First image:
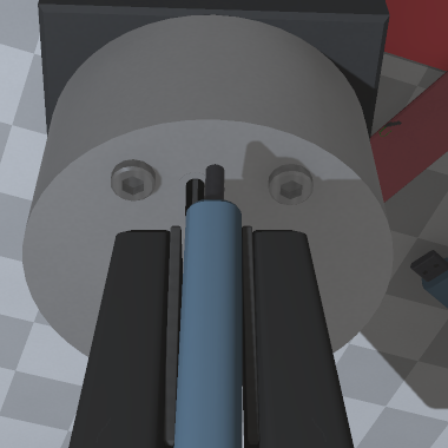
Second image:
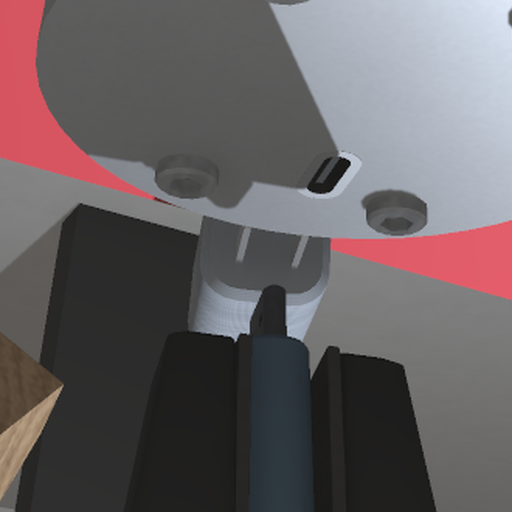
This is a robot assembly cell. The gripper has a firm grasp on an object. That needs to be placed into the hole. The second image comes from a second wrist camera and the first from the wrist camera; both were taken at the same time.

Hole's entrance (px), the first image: (194, 200)
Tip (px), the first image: (215, 182)
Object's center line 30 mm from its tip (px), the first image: (210, 391)
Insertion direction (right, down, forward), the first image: [0.00, -0.54, 0.84]
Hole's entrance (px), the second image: (328, 175)
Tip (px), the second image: (267, 304)
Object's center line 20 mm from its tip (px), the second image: (268, 479)
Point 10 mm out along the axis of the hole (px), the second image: (324, 263)
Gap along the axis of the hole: 10.2 mm
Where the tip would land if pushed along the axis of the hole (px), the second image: (273, 219)
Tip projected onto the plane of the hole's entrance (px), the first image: (214, 136)
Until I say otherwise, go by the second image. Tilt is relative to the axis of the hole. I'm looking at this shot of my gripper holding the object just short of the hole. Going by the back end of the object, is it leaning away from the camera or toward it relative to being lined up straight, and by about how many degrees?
Toward the camera, 10°
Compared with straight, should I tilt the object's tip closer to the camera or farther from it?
Closer to the camera.
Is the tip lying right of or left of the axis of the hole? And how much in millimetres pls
Left, 5.7 mm
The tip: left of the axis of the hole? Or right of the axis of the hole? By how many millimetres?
Left, 5.7 mm
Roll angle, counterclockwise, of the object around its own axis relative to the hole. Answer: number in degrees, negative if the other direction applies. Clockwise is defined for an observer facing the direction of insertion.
2
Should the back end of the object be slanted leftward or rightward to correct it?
It should be slanted leftward.
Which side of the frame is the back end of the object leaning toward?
Right
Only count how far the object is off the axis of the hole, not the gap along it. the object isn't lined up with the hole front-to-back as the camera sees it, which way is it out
back, away from the camera
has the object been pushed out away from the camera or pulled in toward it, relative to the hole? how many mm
pushed out away from the camera, 11.1 mm
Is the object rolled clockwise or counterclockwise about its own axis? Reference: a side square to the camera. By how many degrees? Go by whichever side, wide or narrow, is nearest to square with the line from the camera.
Clockwise, 14°
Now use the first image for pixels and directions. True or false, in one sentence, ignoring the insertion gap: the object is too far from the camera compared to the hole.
False, it is not too far from the camera.
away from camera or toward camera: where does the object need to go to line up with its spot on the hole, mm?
away from camera, 12.1 mm
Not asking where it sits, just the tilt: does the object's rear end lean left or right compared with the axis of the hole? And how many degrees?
Left, 1°
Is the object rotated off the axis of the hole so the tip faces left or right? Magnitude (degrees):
Right, 1°
